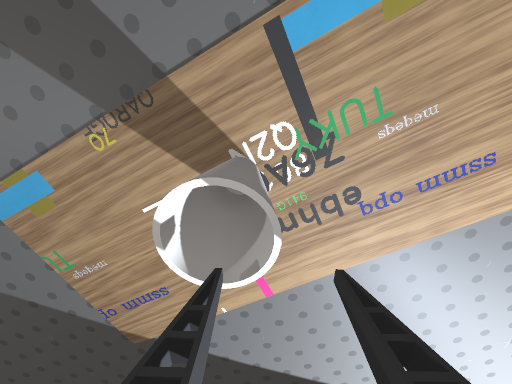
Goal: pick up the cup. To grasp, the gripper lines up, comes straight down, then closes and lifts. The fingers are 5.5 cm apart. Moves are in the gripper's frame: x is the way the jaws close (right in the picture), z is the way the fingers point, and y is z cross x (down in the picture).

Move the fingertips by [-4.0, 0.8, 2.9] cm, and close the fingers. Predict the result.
A finger hits the cup on the way in.

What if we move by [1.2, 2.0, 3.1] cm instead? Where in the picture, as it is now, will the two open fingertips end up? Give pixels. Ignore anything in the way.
[250, 263] and [330, 263]

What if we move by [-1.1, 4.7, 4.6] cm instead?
[223, 276] and [290, 277]

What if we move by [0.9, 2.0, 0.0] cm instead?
[242, 303] and [346, 305]

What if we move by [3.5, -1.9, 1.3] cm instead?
[292, 227] and [398, 228]
